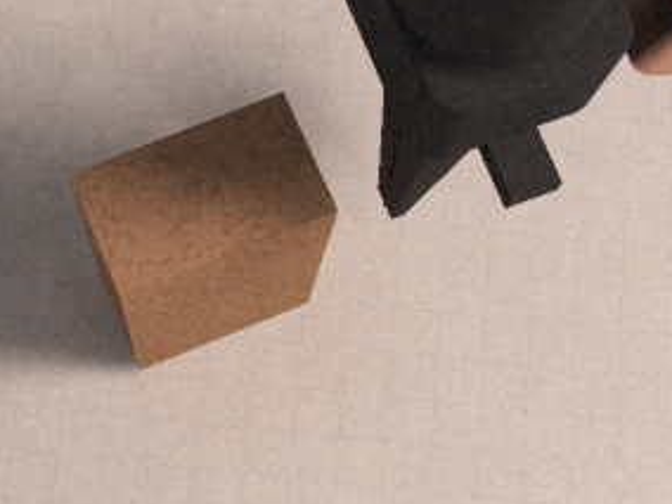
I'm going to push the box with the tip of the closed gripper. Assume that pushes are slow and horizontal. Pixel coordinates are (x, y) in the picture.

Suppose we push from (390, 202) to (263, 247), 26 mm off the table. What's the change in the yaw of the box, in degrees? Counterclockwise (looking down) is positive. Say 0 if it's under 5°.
0
